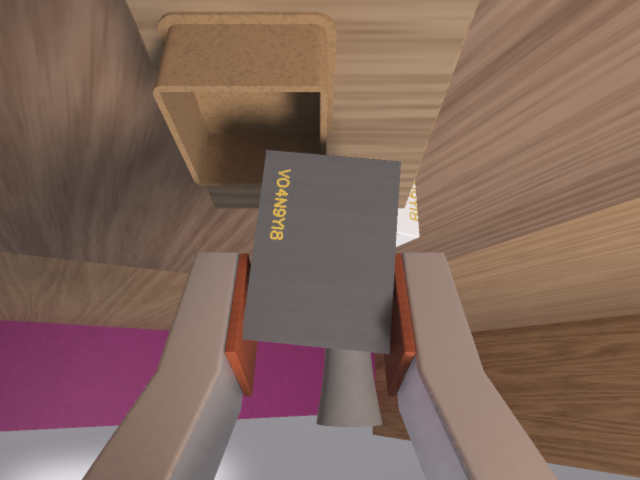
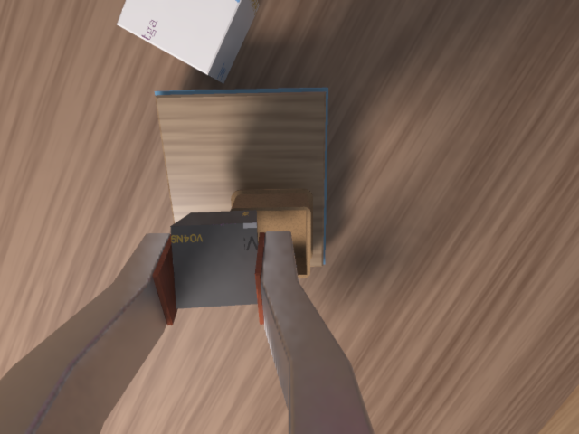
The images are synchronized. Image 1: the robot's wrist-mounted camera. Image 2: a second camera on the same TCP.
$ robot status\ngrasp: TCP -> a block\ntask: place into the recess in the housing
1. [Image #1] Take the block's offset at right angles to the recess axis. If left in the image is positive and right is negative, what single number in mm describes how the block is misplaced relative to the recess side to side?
-18.4 mm

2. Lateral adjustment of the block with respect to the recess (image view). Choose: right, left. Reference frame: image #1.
Left

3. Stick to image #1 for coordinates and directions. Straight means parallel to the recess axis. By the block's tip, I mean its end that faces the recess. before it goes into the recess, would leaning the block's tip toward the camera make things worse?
yes

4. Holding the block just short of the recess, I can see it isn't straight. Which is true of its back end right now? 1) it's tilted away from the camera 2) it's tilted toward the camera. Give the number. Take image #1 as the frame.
1

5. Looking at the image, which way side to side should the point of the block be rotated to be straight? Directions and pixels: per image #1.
Left

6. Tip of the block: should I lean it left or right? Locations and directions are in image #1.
Left.

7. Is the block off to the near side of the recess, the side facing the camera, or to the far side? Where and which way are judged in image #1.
far

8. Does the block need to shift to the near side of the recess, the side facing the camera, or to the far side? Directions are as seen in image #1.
near
